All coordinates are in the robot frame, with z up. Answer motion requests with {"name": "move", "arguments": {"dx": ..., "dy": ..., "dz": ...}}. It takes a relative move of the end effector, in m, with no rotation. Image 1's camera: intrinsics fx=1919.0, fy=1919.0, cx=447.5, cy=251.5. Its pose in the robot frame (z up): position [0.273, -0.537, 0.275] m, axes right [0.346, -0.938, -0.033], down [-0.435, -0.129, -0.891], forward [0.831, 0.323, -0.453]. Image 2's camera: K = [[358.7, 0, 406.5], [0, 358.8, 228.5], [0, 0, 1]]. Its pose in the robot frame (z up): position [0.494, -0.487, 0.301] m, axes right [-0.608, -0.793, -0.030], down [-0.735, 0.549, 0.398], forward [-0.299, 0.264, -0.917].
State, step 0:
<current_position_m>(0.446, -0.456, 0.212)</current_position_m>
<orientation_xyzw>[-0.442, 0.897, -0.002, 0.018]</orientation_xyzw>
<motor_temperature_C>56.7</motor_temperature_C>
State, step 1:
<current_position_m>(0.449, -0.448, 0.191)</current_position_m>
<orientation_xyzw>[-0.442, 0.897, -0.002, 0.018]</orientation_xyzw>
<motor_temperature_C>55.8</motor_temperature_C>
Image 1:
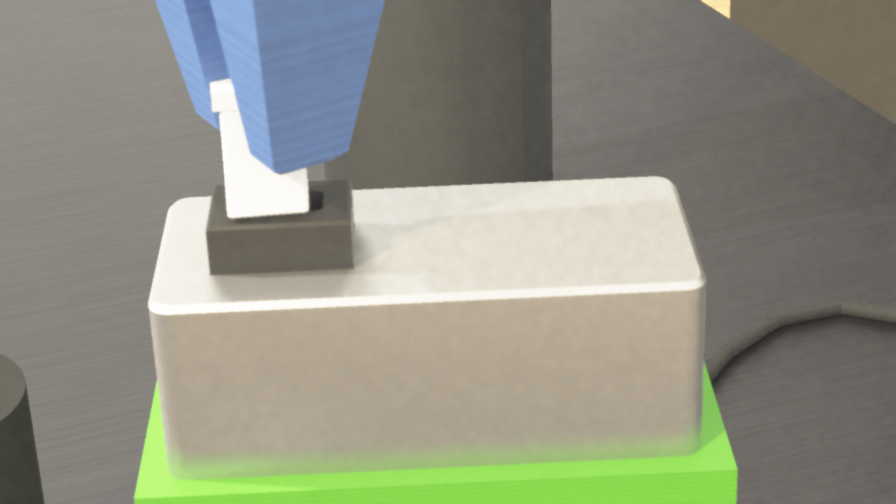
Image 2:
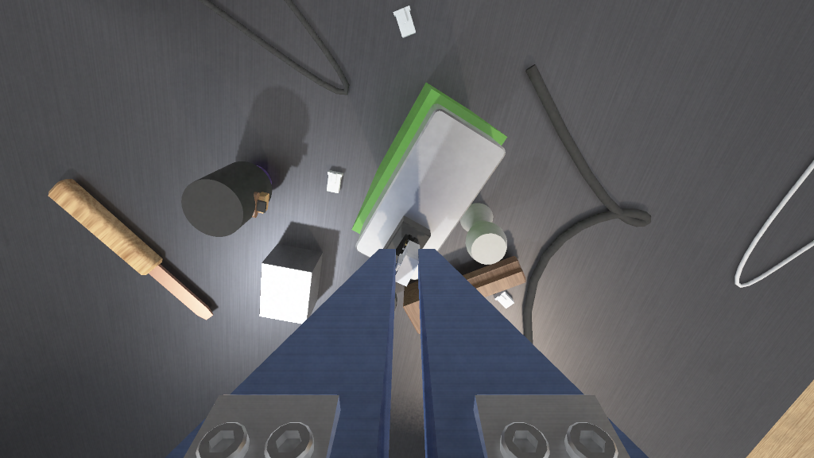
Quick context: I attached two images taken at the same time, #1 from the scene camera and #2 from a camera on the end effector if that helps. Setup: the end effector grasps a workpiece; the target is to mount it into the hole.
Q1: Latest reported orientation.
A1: [-0.442, 0.897, -0.002, 0.018]

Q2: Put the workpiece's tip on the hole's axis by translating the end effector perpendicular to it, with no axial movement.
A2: {"name": "move", "arguments": {"dx": 0.003, "dy": 0.000, "dz": 0.000}}
